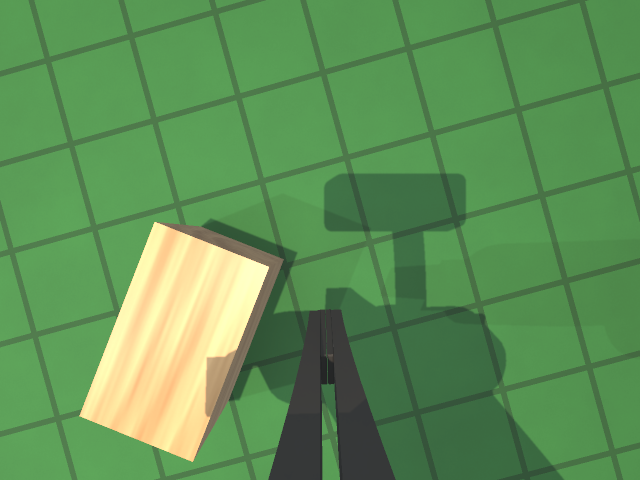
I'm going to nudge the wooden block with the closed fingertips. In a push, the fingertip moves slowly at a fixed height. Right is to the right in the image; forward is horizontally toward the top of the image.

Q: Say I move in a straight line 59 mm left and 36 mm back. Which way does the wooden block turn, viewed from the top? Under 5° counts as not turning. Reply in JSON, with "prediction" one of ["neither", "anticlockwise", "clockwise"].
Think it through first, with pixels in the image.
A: The push goes from [325, 321] to [195, 400].
In the image, it goes mostly left.
The center of mass is at [197, 325]. Projected to the push's height, it's at [184, 334].
The push's line passes below the center of mass.
Pushing left, below the center of mass, turns it clockwise.
Answer: {"prediction": "clockwise"}
